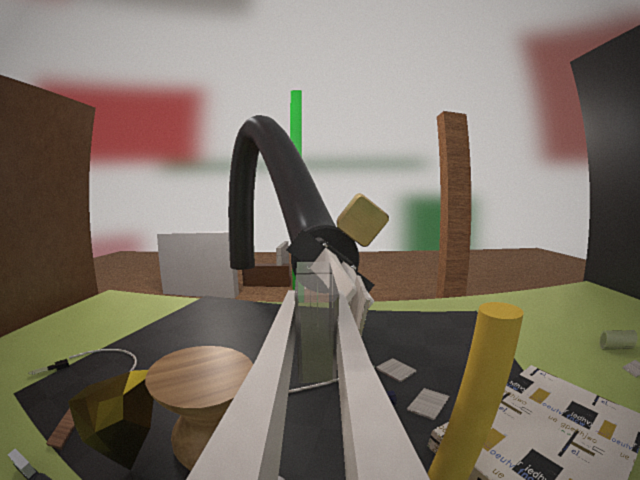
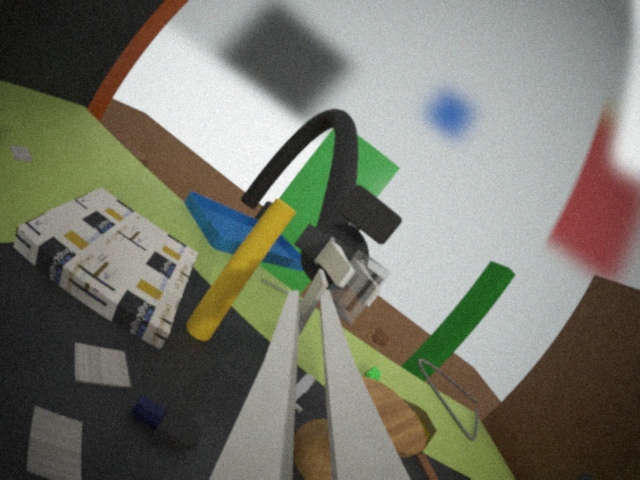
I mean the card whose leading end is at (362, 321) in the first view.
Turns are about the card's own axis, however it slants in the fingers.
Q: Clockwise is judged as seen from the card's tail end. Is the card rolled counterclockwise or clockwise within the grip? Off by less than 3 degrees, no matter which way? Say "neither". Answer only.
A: clockwise
